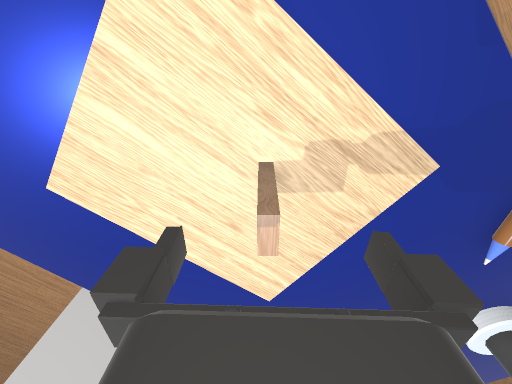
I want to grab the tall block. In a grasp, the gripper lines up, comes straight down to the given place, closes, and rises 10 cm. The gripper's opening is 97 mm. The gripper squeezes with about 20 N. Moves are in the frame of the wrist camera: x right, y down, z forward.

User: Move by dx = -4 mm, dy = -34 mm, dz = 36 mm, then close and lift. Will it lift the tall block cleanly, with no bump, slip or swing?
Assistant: No.

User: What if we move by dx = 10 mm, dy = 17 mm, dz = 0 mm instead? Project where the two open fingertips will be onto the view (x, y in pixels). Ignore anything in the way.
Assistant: [204, 272] and [387, 277]

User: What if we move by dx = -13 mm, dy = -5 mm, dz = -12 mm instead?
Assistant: [150, 234] and [354, 239]
